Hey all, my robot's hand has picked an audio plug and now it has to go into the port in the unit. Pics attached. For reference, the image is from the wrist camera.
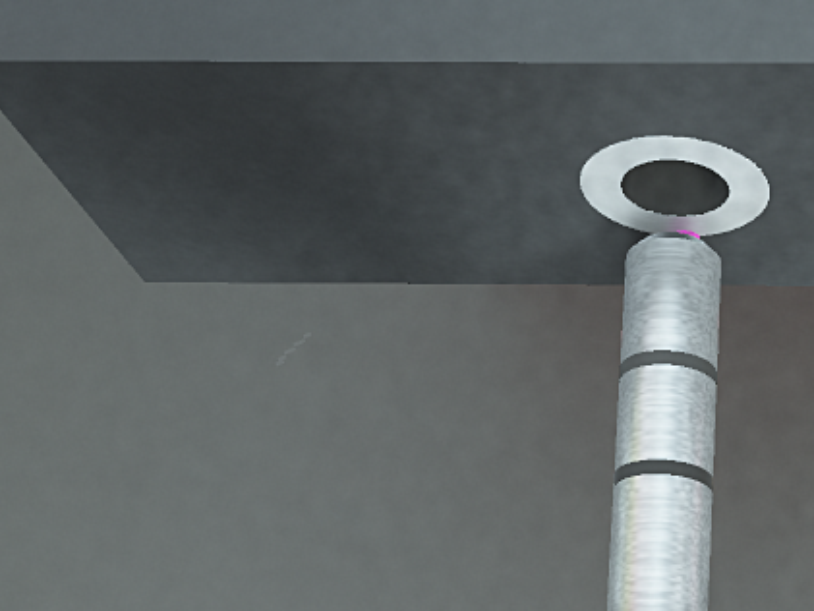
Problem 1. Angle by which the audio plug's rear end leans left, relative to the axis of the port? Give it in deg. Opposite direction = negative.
0

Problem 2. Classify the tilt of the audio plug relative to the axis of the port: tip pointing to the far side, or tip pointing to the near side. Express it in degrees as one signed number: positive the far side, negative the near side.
0

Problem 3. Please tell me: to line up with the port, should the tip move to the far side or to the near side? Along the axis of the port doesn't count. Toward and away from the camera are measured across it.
near side
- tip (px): [674, 248]
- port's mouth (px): [675, 188]
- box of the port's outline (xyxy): [620, 159, 729, 215]
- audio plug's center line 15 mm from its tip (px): [664, 456]
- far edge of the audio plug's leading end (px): [673, 264]
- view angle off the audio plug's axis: 61 deg
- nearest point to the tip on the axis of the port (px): [673, 220]
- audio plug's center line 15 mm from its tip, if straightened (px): [664, 456]
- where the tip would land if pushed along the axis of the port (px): [675, 217]
